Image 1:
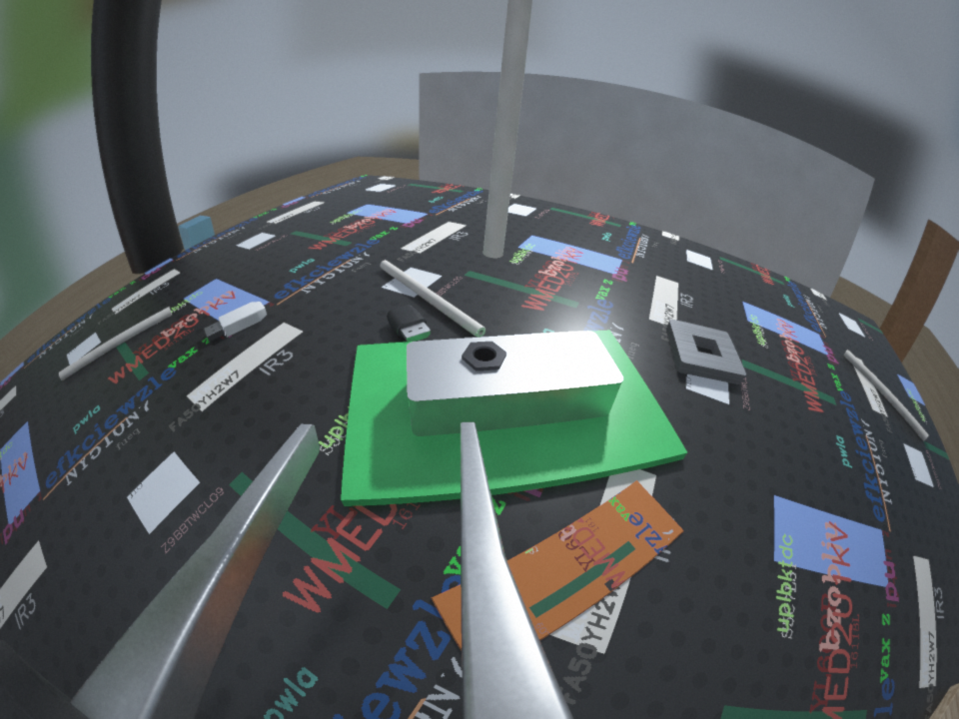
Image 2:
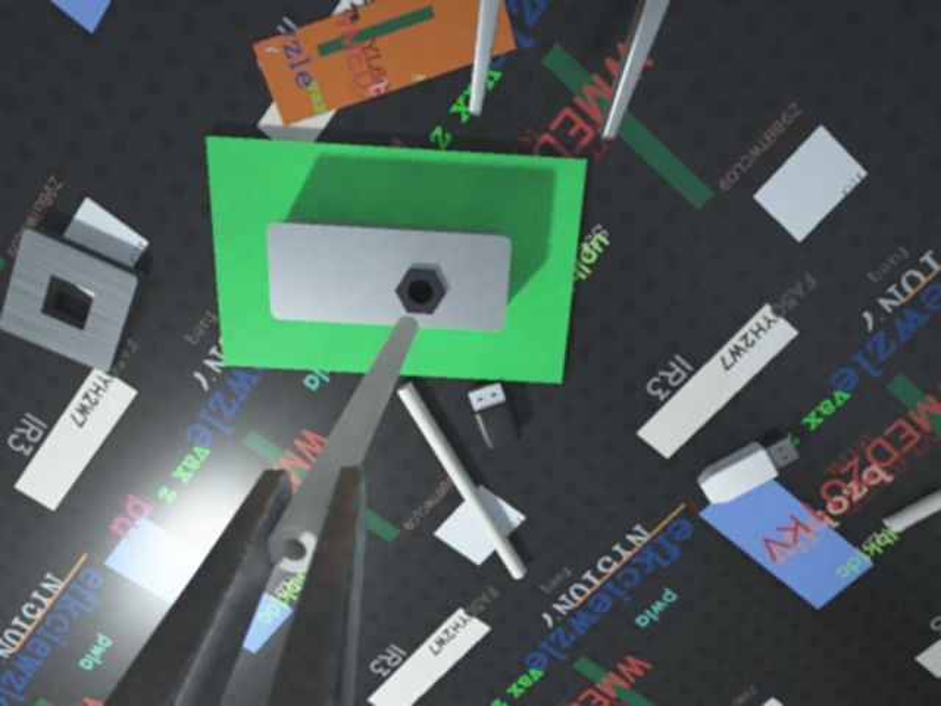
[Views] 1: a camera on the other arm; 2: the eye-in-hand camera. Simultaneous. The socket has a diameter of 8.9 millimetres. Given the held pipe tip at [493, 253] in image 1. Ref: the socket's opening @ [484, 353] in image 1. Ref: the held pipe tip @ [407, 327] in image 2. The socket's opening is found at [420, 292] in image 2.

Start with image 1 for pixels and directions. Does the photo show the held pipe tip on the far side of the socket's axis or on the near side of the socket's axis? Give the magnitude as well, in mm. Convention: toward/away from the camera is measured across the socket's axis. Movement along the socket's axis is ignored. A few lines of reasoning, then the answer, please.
Image 1: leading end at [493, 253], socket at [484, 353]
Image 2: leading end at [407, 327], socket at [420, 292]
Let g be the gap along the axis, d the offset away from image 1's camera, and s the offset to the right in image 1
s ≈ 0.6 mm
In image 1 it looks 35.0 mm out along the axis: 0.78 g + 0.63 d = 35.0
In image 2 it looks 11.2 mm out along the axis: 0.24 g + 0.97 d + 0.06 s = 11.2
Solving: g = 44.5 mm, d = 0.5 mm
Final answer: Far side, 0.5 mm
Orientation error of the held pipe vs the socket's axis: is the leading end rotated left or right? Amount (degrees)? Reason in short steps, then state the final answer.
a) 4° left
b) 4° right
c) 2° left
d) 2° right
Leading end at [493, 253]
50 mm back along its center line: [508, 109]
If it were straight, that would be at [502, 108]
The difference has a component of 6.6 px right
At about 3.34 px/mm, that's 6.6 / 3.34 = 2.0 mm
Its back end leans asin(2.0 / 50) = 2° that way, so its leading end points left
Final answer: c
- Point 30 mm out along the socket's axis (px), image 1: [488, 290]
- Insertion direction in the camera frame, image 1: [-0.04, 0.77, 0.64]
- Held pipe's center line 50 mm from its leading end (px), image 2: [377, 385]
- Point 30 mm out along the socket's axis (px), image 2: [413, 313]
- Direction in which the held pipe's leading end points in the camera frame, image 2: [0.03, -0.30, 0.95]
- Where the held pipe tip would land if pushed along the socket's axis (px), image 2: [418, 293]
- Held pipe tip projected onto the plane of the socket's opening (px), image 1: [486, 352]
